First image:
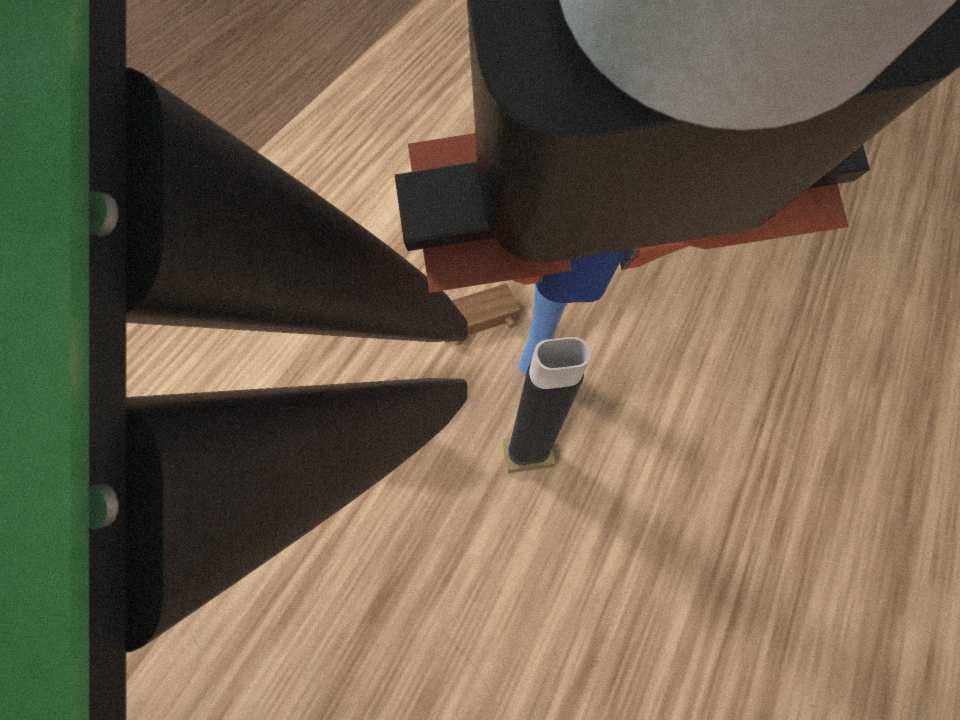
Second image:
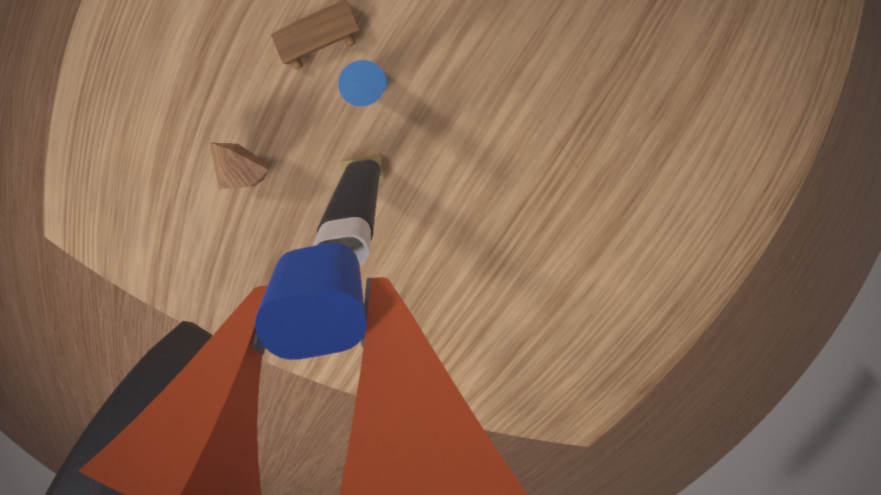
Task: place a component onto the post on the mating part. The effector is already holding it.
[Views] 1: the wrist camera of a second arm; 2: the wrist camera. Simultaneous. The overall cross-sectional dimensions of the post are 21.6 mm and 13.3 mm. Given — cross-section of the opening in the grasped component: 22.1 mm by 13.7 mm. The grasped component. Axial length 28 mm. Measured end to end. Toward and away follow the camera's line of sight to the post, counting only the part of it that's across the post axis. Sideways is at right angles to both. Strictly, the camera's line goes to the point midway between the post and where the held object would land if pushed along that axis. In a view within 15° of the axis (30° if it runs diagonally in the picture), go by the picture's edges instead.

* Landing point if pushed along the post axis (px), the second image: [332, 228]
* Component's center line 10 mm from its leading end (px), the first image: [578, 264]

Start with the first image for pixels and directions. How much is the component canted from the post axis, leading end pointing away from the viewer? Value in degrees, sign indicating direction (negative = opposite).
-8

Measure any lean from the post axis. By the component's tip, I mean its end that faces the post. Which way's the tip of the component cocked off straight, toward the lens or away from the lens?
Toward
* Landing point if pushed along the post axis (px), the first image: [556, 330]
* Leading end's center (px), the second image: [317, 272]

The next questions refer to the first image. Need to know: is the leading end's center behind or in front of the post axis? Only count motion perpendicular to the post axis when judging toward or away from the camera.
Behind

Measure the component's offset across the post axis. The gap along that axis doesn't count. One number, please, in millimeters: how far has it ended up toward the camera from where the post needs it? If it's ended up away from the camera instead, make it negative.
-8.7 mm
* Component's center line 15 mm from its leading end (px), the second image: [313, 297]
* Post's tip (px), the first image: [562, 353]

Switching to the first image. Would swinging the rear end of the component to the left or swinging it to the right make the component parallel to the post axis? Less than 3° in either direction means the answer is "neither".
Left
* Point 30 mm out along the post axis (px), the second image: [327, 300]
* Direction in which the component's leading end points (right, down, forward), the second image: [-0.25, -0.35, 0.90]
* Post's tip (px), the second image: [339, 253]
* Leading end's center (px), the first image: [569, 284]

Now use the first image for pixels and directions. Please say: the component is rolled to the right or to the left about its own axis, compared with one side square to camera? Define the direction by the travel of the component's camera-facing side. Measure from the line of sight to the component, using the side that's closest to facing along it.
Right

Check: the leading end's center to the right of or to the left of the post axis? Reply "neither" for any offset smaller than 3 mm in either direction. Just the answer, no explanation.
Left

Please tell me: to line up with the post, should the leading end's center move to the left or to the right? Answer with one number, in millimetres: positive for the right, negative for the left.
4.9
